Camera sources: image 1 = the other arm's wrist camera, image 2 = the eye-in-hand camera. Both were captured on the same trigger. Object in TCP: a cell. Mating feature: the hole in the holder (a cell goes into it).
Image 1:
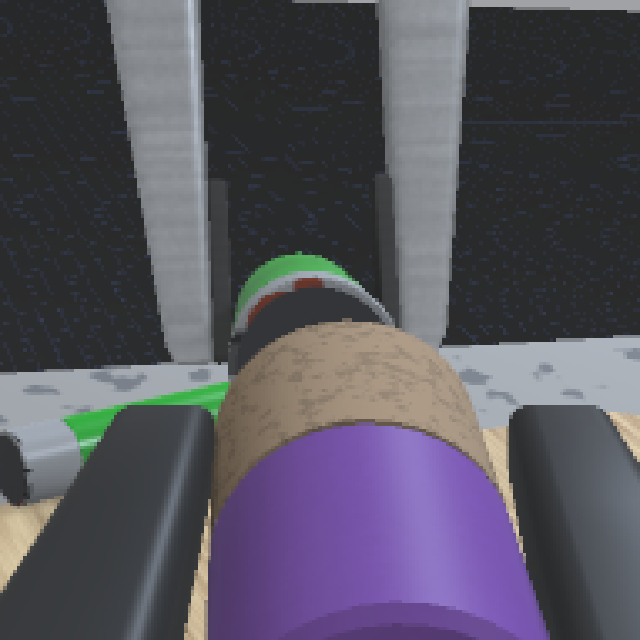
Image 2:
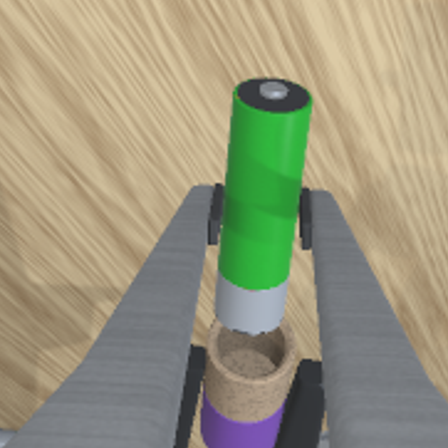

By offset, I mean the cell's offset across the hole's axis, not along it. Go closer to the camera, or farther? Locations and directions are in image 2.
Farther.
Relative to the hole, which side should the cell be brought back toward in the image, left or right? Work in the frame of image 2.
Right
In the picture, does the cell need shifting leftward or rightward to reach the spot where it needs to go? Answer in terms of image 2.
It needs shifting rightward.
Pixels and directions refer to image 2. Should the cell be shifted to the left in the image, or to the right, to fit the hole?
It should be shifted to the right.
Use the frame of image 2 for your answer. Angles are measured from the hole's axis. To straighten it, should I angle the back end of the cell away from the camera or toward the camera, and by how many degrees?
Toward the camera, 16 degrees
